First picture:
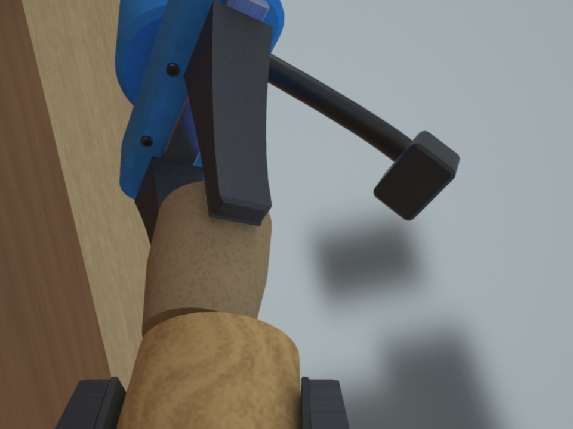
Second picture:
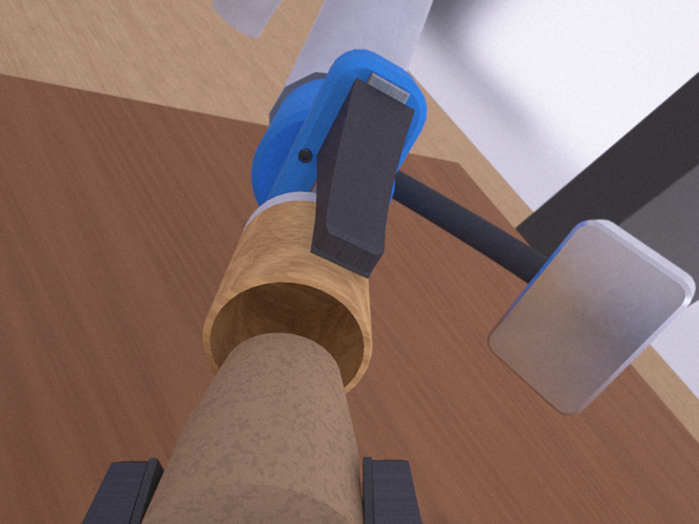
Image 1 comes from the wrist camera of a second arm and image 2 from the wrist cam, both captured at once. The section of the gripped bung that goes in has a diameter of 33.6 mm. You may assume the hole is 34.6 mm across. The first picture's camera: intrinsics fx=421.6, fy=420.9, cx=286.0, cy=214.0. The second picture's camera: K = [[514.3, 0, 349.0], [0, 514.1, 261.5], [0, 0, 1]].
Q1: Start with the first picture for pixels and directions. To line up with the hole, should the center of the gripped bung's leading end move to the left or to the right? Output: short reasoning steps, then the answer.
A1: Leading end at (197, 339), hole at (220, 356)
Gap along the axis ≈ 3.7 mm
Pushed straight in, it lands at (194, 352)
Its miss has a component of 26.3 px to the left
Scale that way ≈ 4.19 px/mm
Offset = 26.3 / 4.19 = 6.3 mm
So: right

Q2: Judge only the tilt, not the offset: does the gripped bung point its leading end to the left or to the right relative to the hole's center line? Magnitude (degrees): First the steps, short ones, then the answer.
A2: Leading end at (197, 339)
30 mm back along its center line: (211, 249)
If it were straight, that would be at (213, 249)
The difference has a component of 1.3 px to the left
At about 3.39 px/mm, that's 1.3 / 3.39 = 0.4 mm
Its back end leans asin(0.4 / 30) = 1° that way, so its leading end points to the right
So: right, 1 deg
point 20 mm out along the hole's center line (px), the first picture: (229, 290)
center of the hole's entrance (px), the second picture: (287, 348)
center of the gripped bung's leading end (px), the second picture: (281, 380)
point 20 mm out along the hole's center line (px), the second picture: (276, 413)
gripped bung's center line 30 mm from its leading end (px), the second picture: (262, 499)
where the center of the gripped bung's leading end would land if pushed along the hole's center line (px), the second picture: (283, 369)

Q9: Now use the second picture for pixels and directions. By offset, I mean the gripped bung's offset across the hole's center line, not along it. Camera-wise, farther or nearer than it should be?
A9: Farther

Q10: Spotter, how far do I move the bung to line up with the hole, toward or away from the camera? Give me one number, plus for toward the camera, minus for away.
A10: +6.3 mm
